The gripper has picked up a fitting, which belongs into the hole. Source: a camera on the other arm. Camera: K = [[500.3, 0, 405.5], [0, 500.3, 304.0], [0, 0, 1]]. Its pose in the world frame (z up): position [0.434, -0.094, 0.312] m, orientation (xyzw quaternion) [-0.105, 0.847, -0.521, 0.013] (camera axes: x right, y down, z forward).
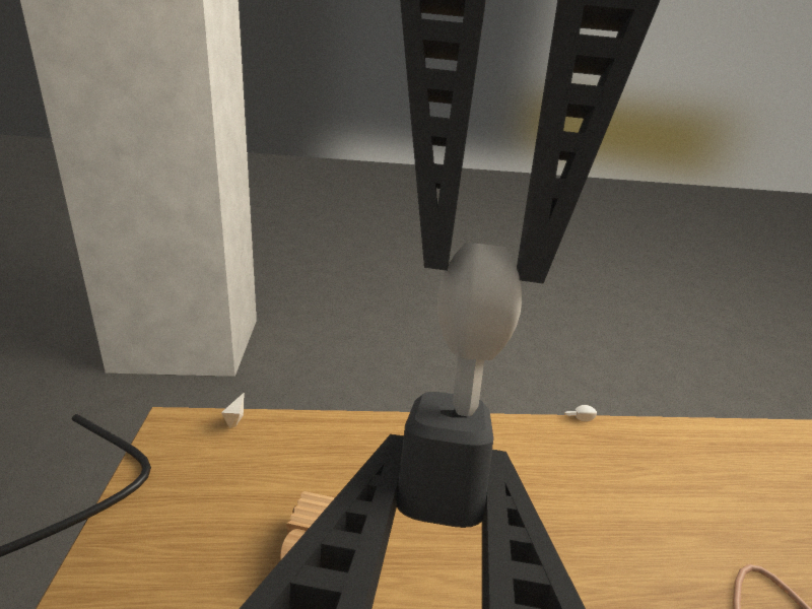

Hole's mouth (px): (453, 413)
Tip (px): (464, 413)
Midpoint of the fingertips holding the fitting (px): (482, 274)
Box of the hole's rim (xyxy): [440, 408, 466, 417]
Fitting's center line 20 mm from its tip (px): (477, 308)
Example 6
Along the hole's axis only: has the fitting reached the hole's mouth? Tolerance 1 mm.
Yes
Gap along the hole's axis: 0 mm
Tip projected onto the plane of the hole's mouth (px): (464, 414)
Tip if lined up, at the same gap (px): (453, 412)
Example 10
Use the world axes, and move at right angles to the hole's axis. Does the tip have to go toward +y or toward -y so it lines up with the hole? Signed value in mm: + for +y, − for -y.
0
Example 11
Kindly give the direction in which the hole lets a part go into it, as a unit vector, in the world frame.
[-0.04, 0.37, -0.93]
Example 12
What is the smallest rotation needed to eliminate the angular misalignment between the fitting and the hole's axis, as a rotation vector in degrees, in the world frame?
[0, 0, 0]
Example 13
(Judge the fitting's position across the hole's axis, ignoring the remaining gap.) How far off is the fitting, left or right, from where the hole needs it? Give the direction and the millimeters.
2 mm right
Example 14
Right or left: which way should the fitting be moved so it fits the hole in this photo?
left
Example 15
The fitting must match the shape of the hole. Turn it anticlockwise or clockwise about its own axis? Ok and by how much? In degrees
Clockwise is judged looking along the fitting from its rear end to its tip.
Clockwise, 21°
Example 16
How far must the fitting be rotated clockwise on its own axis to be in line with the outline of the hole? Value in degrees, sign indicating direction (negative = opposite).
21
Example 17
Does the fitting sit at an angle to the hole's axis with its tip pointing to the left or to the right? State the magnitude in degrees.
0°
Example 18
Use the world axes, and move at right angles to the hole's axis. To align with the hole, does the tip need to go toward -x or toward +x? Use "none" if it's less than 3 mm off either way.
none
